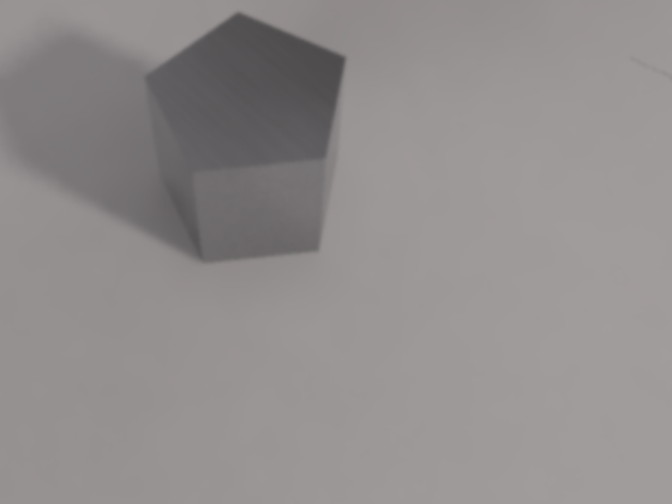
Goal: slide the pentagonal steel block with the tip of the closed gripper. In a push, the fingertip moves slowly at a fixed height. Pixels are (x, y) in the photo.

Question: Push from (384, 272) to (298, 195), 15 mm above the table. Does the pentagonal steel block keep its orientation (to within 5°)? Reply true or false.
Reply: true
